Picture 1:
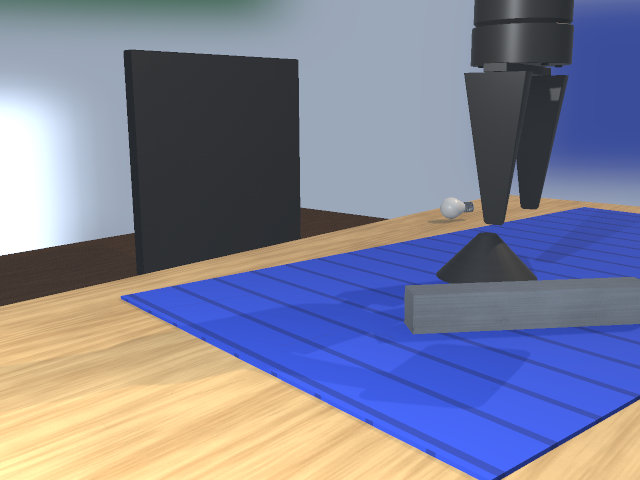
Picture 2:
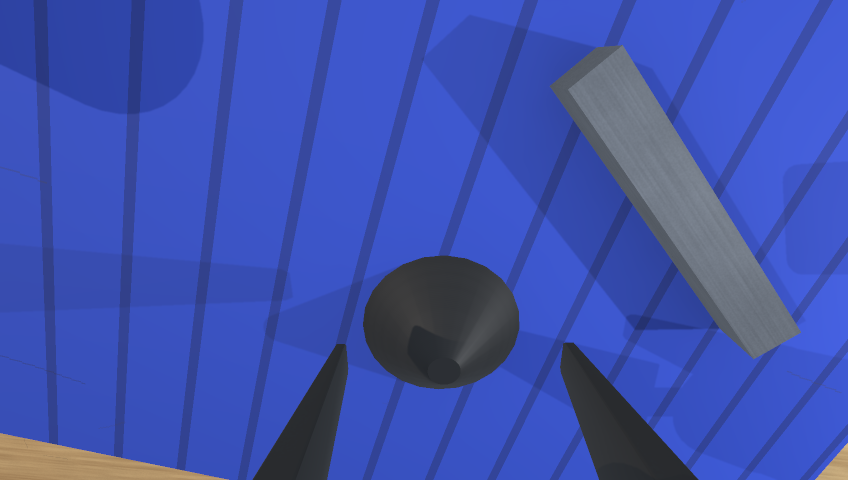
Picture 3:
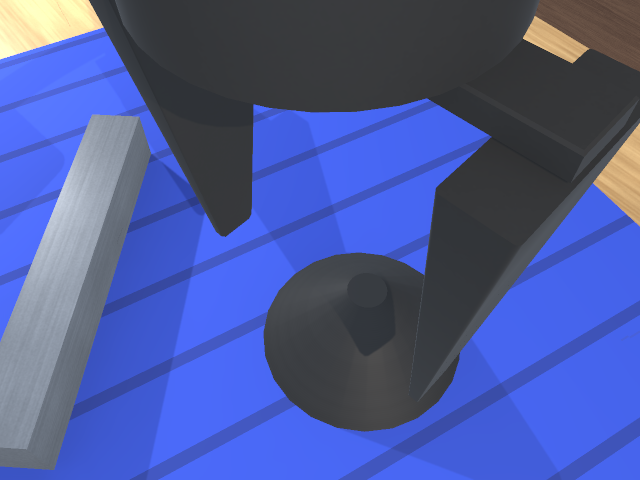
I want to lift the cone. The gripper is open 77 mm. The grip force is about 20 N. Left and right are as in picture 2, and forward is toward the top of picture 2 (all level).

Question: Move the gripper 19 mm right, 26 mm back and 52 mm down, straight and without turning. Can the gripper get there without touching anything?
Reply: No

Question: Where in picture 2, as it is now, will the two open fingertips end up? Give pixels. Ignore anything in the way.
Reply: (407, 333) and (564, 332)

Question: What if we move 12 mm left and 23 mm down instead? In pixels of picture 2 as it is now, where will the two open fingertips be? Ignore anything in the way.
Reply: (327, 322) and (516, 320)

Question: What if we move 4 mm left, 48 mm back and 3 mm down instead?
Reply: (346, 450) and (535, 449)

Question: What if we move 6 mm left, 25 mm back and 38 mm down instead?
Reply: (350, 351) and (517, 350)

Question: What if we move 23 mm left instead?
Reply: (284, 357) and (498, 355)

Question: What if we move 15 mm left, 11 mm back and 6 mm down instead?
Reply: (311, 371) and (513, 370)

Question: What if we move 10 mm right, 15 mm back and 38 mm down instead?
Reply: (385, 331) and (556, 330)

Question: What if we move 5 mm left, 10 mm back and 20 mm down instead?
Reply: (343, 347) and (530, 345)
